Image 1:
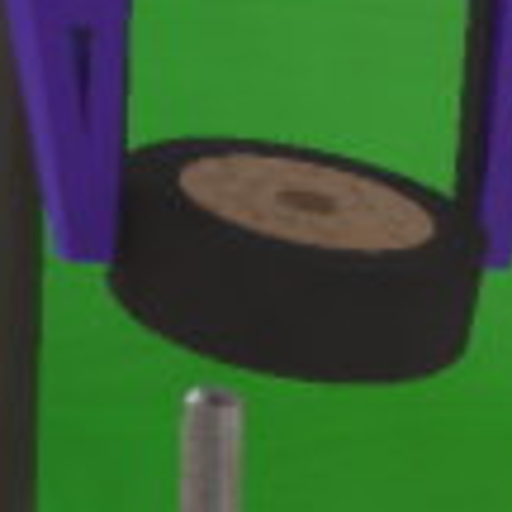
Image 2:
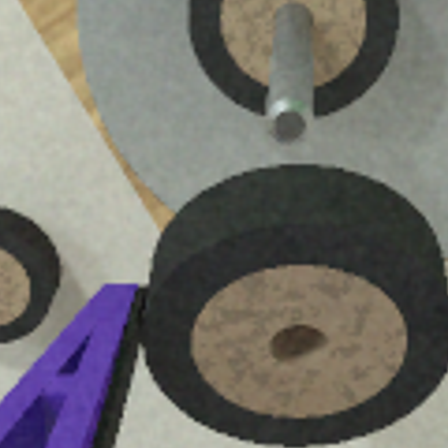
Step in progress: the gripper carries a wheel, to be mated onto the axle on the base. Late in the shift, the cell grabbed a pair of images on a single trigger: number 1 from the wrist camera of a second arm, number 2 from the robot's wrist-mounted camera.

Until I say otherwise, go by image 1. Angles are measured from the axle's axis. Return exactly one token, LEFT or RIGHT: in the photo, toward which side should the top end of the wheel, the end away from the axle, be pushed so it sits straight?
LEFT
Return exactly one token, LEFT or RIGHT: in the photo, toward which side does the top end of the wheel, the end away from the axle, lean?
RIGHT
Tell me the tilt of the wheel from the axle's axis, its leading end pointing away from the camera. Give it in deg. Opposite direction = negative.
11
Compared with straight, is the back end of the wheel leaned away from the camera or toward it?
Toward the camera
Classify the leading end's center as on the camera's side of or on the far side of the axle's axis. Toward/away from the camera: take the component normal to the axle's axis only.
camera's side
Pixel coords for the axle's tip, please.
(214, 389)
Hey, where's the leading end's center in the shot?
(289, 311)
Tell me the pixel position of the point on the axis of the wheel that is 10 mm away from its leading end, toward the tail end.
(304, 223)
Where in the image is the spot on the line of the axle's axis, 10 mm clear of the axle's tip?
(218, 303)
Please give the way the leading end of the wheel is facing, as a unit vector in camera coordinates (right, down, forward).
[-0.24, 0.86, 0.44]
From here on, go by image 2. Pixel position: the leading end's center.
(297, 279)
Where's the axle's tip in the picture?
(289, 125)
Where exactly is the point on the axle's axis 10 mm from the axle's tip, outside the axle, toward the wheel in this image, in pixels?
(288, 152)
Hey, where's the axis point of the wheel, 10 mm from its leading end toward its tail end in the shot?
(299, 332)
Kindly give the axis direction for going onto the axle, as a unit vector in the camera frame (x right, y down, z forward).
[0.01, -0.43, 0.90]
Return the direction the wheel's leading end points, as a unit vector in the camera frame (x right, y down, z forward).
[-0.02, -0.62, 0.79]
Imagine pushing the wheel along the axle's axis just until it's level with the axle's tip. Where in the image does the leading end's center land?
(298, 236)
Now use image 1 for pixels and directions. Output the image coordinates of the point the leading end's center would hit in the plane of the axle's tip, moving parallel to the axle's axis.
(283, 424)
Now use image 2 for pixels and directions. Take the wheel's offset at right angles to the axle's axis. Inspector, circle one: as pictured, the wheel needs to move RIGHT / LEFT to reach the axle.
Left
